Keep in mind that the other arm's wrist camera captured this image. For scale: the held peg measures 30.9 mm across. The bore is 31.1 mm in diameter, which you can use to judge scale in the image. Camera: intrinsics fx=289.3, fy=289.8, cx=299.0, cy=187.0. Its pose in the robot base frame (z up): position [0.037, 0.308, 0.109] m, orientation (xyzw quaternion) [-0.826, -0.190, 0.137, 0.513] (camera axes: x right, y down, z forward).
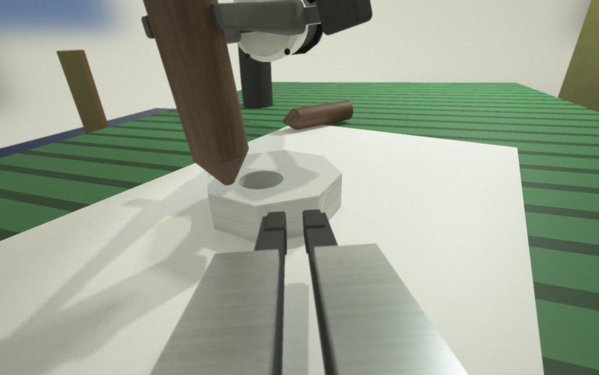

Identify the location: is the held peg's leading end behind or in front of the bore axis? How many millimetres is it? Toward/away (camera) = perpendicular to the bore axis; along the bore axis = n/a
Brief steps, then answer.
Tip at [229, 182], bore at [261, 179]
Gap along the axis ≈ 11.6 mm
Pushed straight in, it lands at [231, 200]
Its miss has a component of 17.2 px toward the viewer
Scale that way ≈ 0.66 px/mm
Offset = 17.2 / 0.66 = 26.1 mm
Final answer: 26.1 mm in front
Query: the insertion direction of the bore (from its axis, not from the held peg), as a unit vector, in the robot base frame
[0.00, 0.00, -1.00]
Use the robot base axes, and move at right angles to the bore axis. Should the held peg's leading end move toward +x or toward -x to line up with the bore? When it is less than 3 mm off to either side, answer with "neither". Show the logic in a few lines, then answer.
Move to the right ≈ 20.1 mm, along [0.77, 0.63, 0.00]
Move away from the viewer ≈ 25.9 mm, along [-0.63, 0.77, 0.00]
x: 20.1 × 0.77 + 25.9 × -0.63 = -0.8 mm
Final answer: neither
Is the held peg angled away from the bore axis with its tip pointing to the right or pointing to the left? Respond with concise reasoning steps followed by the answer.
Tip at [229, 182]
50 mm back along its center line: [206, 94]
If it were straight, that would be at [215, 93]
The difference has a component of 9.3 px to the left
At about 2.04 px/mm, that's 9.3 / 2.04 = 4.6 mm
Its top leans asin(4.6 / 50) = 5° that way, so its tip points to the right
Final answer: right
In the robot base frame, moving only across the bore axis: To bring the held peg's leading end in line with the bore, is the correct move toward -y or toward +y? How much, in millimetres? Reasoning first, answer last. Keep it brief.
Move to the right ≈ 20.1 mm, along [0.77, 0.63, 0.00]
Move away from the viewer ≈ 25.9 mm, along [-0.63, 0.77, 0.00]
y: 20.1 × 0.63 + 25.9 × 0.77 = 32.6 mm
Final answer: 32.6 mm +y
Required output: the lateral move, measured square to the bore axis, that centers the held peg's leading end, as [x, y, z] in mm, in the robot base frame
[-0.9, 32.8, 0.0]
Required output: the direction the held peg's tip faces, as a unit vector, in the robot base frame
[0.06, 0.07, -1.00]
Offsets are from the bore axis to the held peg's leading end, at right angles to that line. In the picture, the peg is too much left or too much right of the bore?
Too much left
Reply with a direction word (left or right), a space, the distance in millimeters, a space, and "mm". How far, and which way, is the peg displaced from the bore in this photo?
left 20.1 mm
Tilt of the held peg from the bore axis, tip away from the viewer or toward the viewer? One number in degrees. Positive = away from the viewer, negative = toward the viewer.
1
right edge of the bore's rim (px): [283, 176]
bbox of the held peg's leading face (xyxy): [223, 180, 234, 185]
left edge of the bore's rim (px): [238, 182]
